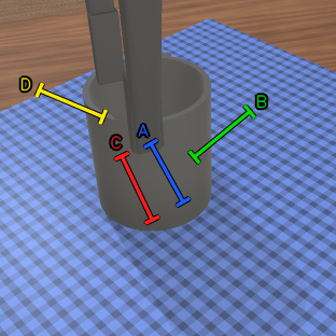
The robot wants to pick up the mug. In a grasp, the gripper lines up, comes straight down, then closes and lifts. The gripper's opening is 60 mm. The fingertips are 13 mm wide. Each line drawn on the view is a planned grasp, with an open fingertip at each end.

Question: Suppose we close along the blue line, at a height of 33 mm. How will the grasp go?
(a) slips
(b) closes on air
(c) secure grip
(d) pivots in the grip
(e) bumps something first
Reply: c
